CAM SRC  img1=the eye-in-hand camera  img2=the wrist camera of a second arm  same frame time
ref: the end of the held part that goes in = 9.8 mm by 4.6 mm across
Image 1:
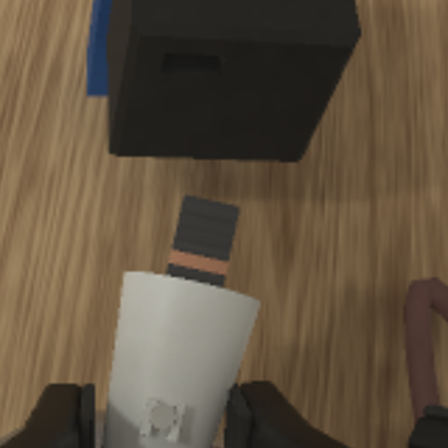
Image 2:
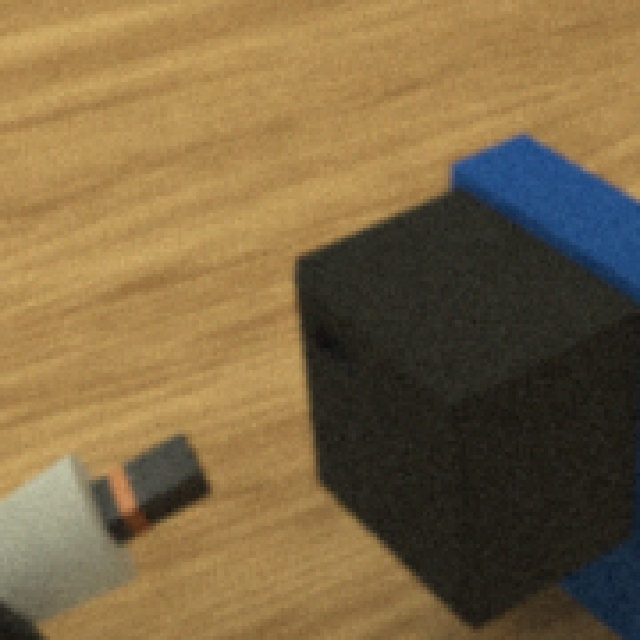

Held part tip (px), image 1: (211, 203)
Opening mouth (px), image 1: (193, 64)
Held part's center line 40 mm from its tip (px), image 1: (159, 431)
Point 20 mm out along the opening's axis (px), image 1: (199, 160)
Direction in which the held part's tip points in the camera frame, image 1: [0.23, -0.93, 0.28]
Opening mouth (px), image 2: (337, 352)
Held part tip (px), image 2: (198, 461)
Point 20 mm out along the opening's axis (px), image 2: (219, 409)
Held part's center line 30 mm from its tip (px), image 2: (8, 569)
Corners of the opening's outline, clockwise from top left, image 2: (314, 318), (357, 355), (360, 387), (317, 350)
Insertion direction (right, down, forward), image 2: [0.82, -0.39, 0.41]
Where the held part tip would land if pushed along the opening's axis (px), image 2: (349, 386)
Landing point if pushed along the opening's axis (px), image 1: (202, 80)
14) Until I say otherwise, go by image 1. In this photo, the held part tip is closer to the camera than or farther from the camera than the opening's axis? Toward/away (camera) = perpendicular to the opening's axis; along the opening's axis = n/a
Farther
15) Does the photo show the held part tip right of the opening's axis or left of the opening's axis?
Right
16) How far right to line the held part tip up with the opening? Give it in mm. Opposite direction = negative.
-1.6
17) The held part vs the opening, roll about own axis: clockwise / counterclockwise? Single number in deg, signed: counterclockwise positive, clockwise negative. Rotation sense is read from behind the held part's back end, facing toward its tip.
6
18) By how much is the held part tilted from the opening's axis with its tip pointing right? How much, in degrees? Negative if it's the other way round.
16
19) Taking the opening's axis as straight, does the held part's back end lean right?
No
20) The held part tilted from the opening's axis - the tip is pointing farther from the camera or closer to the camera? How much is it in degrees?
Closer, 15°
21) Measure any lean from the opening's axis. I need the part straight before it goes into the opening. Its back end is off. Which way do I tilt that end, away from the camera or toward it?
Toward the camera.
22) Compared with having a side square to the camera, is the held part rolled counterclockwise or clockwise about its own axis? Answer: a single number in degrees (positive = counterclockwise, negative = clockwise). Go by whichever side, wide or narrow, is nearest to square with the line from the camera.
0
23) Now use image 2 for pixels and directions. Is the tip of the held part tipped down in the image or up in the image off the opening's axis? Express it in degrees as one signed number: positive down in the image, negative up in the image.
-4
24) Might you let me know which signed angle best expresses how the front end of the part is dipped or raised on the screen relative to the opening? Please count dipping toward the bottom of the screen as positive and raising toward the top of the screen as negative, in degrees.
-4°
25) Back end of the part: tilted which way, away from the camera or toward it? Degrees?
Away from the camera, 21°
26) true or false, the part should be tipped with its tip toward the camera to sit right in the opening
false
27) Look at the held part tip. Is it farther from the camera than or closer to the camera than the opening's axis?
Farther
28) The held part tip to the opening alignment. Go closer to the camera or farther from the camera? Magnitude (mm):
Closer, 1.3 mm
